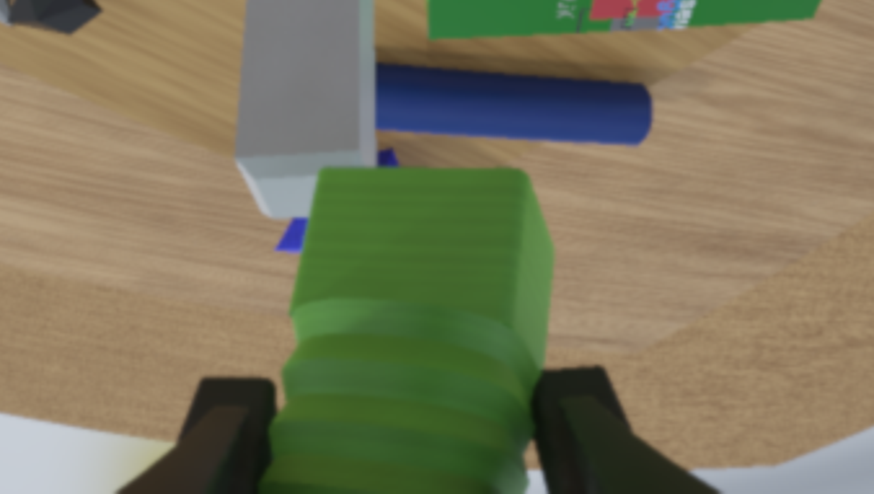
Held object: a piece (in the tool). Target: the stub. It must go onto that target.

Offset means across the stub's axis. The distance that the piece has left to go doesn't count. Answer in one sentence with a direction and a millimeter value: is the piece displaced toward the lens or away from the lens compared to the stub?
It is displaced 13 mm toward the lens.

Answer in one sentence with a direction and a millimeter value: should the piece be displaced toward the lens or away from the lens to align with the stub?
It should be displaced 13 mm away from the lens.

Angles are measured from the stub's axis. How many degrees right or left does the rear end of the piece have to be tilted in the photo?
9.9° right.

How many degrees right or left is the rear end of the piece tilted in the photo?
9.9° left.

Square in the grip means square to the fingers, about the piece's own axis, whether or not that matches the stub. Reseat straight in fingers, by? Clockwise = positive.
+14.6°

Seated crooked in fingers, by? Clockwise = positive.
-14.6°

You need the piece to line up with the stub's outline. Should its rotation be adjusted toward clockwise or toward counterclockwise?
It should be adjusted toward clockwise.

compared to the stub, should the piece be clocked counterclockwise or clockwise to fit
clockwise

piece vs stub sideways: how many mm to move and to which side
16 mm, left

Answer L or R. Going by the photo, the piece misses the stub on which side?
R

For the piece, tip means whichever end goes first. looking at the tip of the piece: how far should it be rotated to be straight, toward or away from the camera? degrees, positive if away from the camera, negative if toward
+1.9°

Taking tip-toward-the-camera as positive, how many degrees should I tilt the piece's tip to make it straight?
-1.9 degrees
